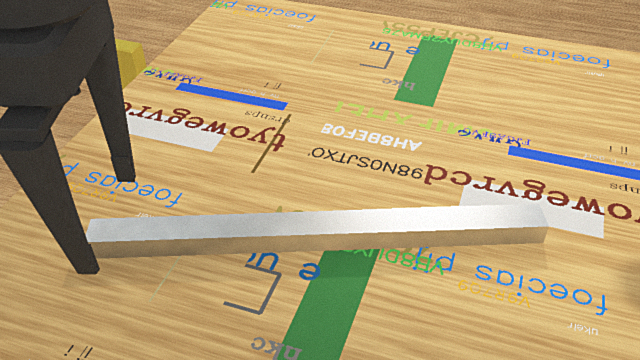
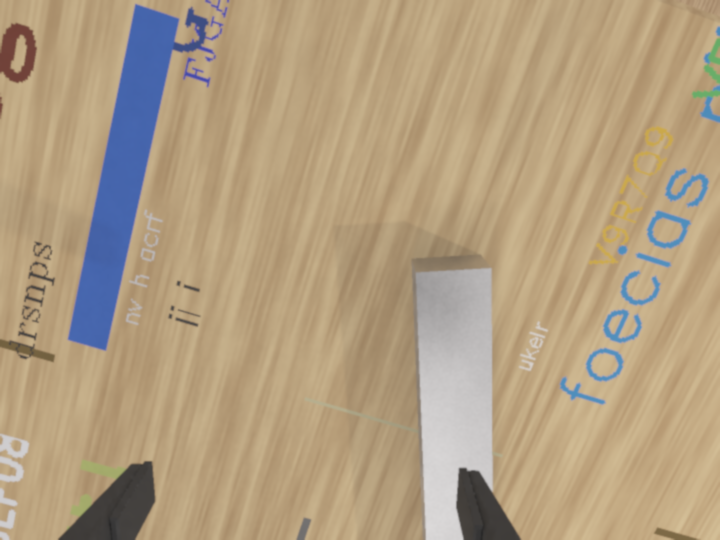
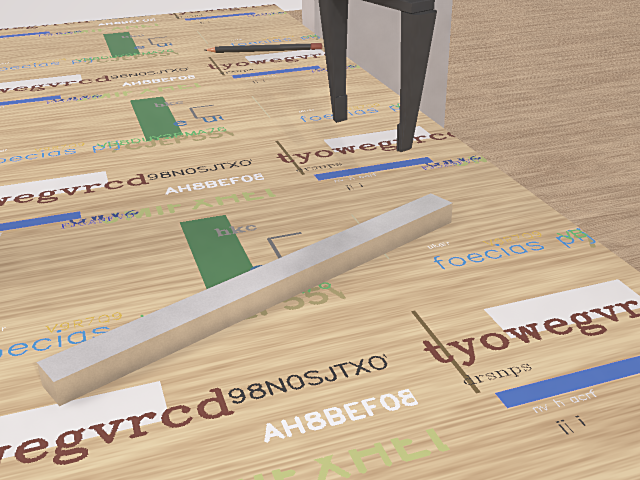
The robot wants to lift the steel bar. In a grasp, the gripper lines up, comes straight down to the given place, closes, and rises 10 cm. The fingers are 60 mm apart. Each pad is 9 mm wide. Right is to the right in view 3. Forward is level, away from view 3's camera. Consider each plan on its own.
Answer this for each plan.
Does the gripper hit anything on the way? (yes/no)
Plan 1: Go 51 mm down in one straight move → yes
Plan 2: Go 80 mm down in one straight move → yes
